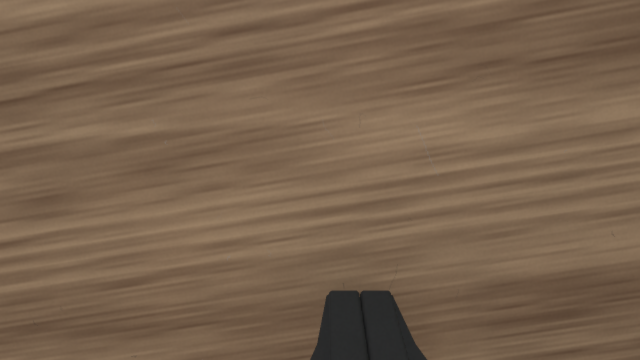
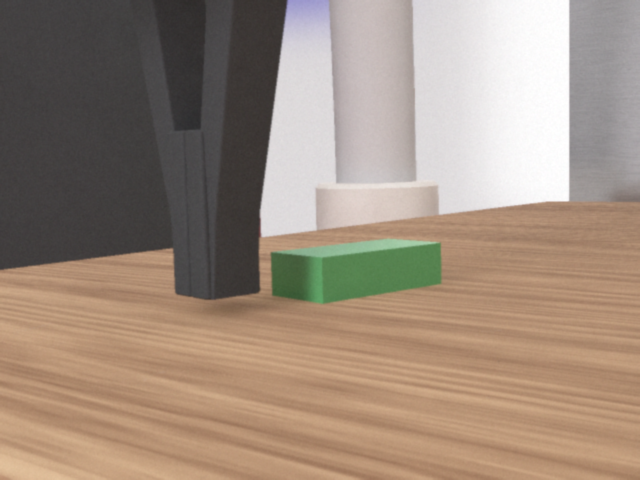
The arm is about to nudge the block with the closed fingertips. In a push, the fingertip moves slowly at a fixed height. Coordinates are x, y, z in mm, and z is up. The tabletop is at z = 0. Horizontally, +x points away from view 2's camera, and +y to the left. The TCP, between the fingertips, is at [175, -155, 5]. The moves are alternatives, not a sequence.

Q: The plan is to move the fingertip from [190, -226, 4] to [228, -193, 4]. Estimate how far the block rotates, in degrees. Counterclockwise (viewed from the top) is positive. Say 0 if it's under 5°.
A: 62

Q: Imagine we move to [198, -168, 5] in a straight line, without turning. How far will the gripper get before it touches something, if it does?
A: About 20 mm

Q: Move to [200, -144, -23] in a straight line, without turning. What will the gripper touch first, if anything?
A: The table

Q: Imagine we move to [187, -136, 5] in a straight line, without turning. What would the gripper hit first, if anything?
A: Nothing

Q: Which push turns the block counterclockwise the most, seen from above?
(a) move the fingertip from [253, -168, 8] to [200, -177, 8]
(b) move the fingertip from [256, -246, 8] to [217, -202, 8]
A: (a)

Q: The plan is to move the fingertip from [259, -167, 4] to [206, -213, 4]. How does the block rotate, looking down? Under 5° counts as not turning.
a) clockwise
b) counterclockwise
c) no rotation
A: a

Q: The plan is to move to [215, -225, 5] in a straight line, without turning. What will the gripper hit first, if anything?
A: The block

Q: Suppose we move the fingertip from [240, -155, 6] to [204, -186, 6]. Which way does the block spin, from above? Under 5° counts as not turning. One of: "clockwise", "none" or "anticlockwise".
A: anticlockwise

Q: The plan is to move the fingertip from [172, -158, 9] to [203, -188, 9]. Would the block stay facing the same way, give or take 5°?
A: Yes

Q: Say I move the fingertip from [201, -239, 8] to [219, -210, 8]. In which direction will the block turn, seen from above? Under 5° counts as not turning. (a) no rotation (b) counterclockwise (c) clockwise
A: b

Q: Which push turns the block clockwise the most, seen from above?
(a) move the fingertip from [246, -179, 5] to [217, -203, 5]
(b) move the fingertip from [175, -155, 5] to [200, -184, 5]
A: (a)
